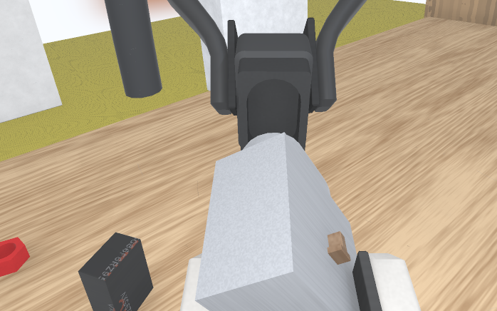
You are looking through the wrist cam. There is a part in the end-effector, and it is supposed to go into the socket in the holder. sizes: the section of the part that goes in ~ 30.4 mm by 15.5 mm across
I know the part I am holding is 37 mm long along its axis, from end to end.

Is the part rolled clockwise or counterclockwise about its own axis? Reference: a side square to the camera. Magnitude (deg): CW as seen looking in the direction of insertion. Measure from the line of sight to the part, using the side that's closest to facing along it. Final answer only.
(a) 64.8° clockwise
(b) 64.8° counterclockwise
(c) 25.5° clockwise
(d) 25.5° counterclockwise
d

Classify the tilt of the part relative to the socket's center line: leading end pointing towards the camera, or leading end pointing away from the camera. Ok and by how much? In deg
Towards, 2.3°

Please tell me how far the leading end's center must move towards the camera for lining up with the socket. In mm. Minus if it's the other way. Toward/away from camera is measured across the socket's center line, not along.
0.7

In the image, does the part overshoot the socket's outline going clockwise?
No.

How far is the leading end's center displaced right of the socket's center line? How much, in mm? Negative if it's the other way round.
3.0

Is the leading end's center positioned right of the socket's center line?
Yes

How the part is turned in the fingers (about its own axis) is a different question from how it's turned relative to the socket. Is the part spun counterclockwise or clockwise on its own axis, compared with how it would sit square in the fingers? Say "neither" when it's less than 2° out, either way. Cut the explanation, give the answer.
Counterclockwise
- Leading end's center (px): (286, 172)
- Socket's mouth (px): (273, 122)
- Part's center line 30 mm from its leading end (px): (293, 290)
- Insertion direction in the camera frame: [0.00, -0.55, 0.83]
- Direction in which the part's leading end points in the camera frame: [0.00, -0.59, 0.81]
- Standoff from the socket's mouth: 20.2 mm
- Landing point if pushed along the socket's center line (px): (283, 123)
